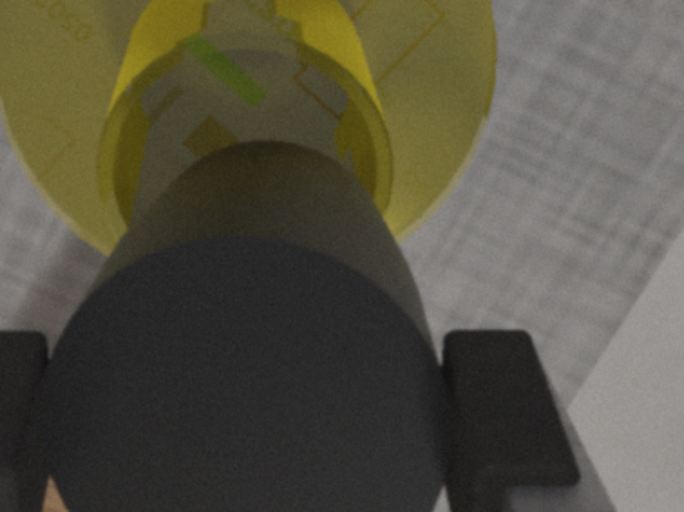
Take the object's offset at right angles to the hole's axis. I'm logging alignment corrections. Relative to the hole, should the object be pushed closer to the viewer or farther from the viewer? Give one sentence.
It should be pushed closer to the viewer.

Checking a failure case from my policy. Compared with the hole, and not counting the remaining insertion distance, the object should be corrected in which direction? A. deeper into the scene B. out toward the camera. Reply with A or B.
B

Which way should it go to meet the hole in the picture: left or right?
Left

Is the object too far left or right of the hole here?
right

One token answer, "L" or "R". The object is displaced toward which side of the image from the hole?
R

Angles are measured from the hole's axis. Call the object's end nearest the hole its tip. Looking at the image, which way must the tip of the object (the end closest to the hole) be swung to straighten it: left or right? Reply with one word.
left

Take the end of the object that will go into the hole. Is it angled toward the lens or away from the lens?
Away from the lens

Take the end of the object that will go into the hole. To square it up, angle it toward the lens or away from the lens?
Toward the lens

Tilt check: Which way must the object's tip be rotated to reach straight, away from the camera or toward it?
The tip must be rotated 5° toward the camera.
